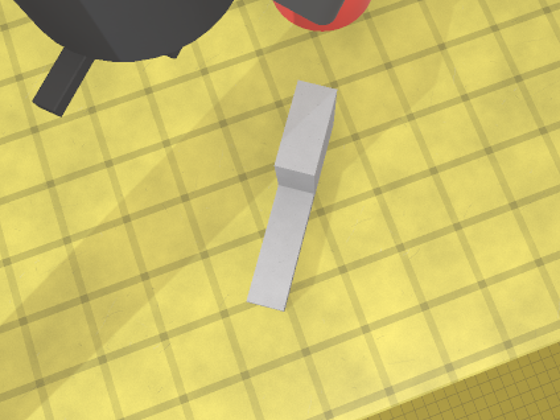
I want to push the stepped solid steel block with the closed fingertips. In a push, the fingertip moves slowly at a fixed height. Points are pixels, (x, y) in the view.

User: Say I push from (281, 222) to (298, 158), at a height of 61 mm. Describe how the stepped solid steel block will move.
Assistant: It slides along with almost no turn.

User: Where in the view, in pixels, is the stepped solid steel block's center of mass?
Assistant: (299, 170)

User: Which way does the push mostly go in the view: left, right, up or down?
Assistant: up
